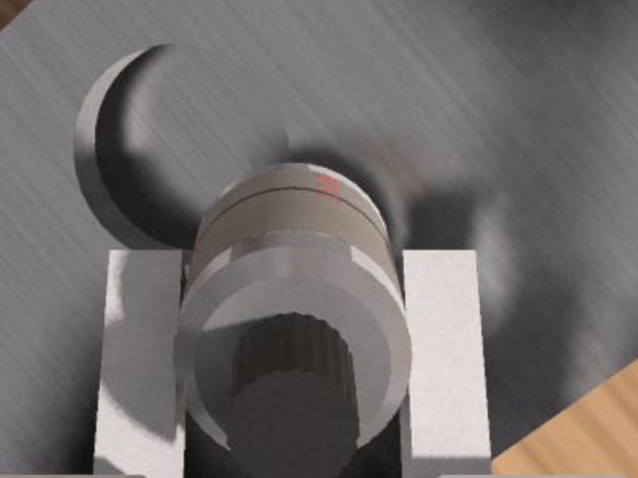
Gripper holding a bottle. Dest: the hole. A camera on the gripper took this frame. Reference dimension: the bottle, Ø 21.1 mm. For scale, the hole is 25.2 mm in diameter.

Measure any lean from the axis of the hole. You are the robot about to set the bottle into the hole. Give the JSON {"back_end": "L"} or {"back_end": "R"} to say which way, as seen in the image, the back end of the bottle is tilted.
{"back_end": "R"}
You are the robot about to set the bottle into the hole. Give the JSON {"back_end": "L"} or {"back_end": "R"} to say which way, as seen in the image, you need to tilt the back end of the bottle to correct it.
{"back_end": "L"}
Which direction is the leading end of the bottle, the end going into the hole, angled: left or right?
left
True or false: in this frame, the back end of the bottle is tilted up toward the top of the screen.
False
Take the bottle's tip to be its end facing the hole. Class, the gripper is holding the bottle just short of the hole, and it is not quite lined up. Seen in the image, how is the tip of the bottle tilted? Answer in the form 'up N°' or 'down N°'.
up 5.7°
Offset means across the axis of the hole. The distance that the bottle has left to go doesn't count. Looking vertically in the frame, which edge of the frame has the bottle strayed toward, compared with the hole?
The bottom edge
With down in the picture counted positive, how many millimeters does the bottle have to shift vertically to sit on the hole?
-10 mm
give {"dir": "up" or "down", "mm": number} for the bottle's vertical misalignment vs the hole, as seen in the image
{"dir": "down", "mm": 10}
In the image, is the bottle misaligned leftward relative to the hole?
No
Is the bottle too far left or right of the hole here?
right
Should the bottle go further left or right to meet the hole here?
left
